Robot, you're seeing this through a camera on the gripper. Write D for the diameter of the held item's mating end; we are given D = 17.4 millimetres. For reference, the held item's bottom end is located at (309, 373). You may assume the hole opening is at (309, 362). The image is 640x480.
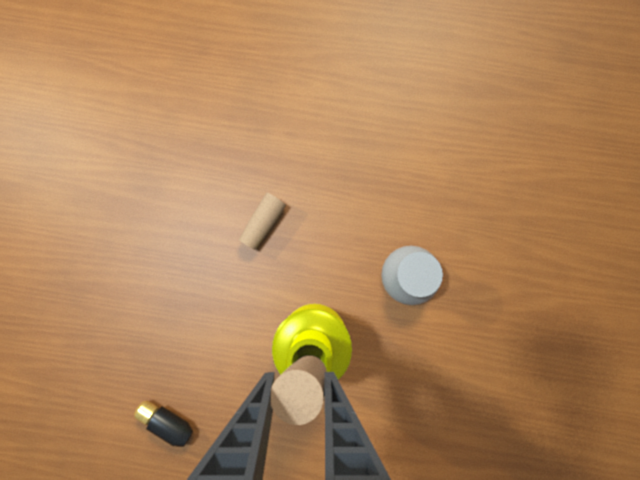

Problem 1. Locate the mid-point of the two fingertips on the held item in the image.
(299, 384)
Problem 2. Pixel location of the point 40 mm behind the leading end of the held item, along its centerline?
(297, 395)
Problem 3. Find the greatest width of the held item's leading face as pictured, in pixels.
35 px
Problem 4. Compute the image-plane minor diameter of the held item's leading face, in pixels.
34 px
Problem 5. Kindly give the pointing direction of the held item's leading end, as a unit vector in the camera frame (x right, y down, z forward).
[0.08, 0.10, 0.99]
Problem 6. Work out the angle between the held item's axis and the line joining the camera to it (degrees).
12°
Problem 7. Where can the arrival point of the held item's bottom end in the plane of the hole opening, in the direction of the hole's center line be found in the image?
(311, 361)
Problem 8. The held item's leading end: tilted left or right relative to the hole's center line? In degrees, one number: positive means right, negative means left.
+4
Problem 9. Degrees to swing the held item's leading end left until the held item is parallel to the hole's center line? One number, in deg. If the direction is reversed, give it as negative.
+4
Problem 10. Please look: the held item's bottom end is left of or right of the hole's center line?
right
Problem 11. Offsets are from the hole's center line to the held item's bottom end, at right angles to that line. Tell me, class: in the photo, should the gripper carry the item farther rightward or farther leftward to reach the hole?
It should carry it farther leftward.
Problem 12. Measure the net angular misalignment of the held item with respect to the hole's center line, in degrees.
4°
